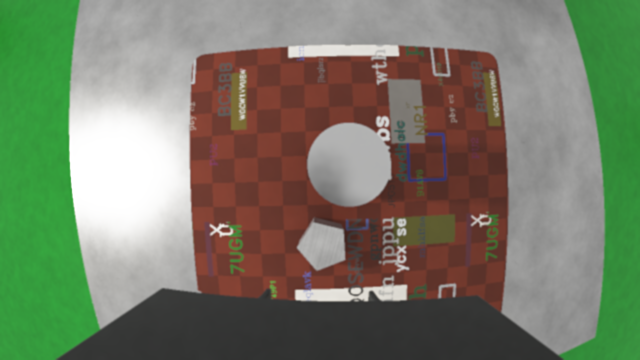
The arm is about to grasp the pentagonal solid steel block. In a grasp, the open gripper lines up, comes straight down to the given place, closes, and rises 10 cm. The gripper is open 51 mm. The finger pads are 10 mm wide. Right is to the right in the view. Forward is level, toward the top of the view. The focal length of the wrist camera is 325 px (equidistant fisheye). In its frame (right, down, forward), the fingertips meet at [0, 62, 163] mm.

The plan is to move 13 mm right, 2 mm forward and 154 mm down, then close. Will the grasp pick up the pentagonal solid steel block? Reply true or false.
false

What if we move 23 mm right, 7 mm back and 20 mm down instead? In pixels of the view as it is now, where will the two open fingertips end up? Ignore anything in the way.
[315, 296] and [400, 296]

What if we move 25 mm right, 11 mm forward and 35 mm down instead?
[318, 261] and [399, 261]

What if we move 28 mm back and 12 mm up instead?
[270, 351] and [368, 354]
